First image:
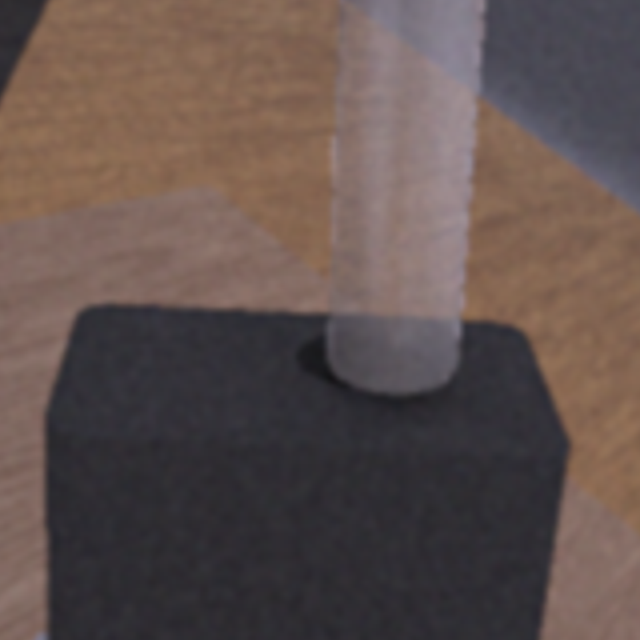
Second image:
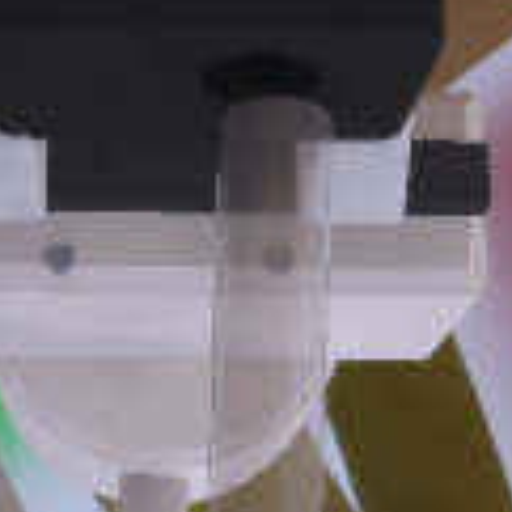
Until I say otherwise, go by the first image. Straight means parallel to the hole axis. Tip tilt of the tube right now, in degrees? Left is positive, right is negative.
-2.1°
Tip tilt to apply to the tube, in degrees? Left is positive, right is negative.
+2.1°
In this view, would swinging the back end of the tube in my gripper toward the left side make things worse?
Yes
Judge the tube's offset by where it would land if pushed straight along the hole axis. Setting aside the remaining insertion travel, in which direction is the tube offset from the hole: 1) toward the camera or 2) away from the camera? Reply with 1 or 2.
1
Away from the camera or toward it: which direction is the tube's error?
Toward the camera.
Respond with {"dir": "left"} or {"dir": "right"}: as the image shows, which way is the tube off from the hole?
{"dir": "right"}
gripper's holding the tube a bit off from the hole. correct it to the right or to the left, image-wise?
to the left
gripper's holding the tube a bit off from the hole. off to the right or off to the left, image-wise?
to the right
